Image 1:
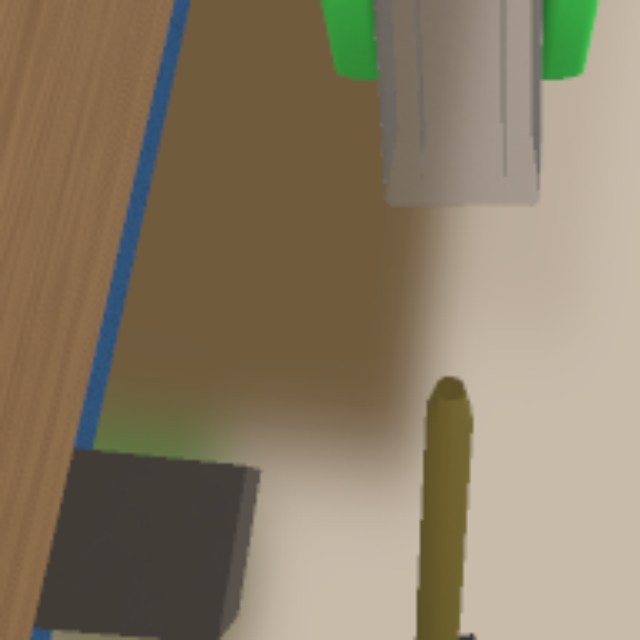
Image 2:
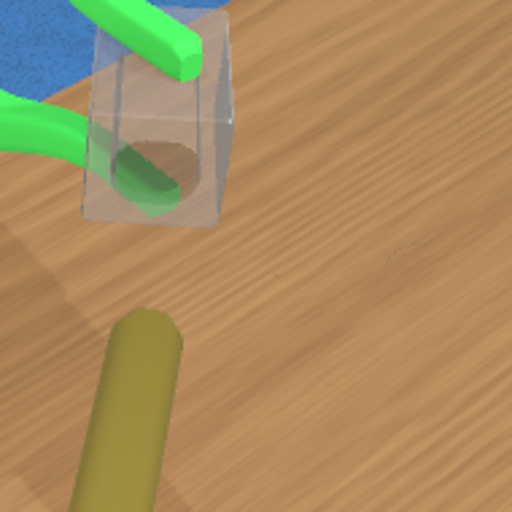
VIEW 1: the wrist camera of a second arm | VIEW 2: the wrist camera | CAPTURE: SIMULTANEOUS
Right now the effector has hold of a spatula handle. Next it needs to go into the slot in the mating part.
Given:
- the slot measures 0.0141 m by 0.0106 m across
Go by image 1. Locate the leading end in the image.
(450, 388)
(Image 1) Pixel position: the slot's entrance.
(463, 167)
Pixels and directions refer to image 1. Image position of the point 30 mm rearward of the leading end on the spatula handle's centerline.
(441, 562)
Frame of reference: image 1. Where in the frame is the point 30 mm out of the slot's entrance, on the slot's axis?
(467, 360)
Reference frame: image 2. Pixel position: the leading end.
(150, 320)
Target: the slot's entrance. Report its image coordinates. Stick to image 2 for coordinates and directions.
(155, 173)
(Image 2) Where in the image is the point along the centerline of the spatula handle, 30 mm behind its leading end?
(118, 476)
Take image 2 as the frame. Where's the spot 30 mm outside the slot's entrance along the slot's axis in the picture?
(152, 284)
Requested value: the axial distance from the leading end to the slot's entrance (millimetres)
35 mm
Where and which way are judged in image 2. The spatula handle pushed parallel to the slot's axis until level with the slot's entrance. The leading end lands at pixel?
(153, 187)
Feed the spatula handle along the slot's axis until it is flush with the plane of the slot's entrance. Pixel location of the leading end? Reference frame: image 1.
(444, 167)
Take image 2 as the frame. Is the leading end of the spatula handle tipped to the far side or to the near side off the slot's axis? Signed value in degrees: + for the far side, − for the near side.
-4
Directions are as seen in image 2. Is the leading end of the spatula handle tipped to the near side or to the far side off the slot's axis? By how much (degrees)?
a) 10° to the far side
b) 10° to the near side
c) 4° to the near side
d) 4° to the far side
c
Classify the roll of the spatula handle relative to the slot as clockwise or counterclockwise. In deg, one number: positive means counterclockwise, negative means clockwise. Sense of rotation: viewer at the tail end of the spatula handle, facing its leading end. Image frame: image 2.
-5
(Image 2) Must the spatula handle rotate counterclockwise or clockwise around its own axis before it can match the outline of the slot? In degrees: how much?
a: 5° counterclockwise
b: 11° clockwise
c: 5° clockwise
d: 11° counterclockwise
a
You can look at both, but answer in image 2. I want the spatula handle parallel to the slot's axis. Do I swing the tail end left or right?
Right
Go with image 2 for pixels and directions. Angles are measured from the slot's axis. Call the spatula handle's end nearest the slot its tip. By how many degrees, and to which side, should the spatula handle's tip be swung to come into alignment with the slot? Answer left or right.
7 degrees, left
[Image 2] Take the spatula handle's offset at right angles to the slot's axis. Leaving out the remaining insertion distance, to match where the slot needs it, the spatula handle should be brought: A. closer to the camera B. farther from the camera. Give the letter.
A
